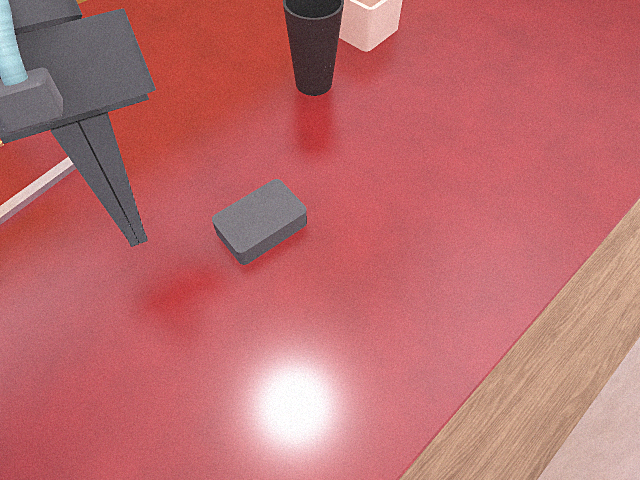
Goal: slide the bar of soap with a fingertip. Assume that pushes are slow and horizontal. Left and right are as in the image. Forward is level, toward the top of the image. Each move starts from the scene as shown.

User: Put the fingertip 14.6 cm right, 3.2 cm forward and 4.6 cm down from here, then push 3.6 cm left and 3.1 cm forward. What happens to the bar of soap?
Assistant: It slides, and turns counterclockwise by about 20° (seen from above).

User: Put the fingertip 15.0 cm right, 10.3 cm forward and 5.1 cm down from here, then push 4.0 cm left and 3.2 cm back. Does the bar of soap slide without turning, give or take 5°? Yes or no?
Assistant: Yes

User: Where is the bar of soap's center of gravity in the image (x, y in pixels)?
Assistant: (260, 220)

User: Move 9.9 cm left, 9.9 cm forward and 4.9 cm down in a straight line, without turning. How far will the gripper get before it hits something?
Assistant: All the way

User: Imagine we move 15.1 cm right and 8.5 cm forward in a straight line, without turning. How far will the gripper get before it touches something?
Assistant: All the way
